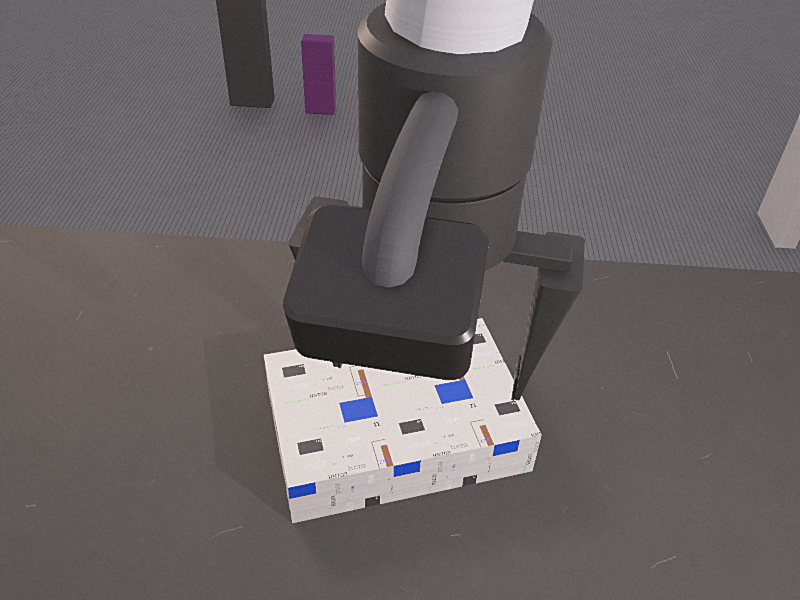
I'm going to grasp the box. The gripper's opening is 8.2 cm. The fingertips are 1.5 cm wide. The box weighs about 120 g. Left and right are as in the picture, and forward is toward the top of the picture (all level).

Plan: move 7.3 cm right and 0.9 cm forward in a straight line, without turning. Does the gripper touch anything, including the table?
No.
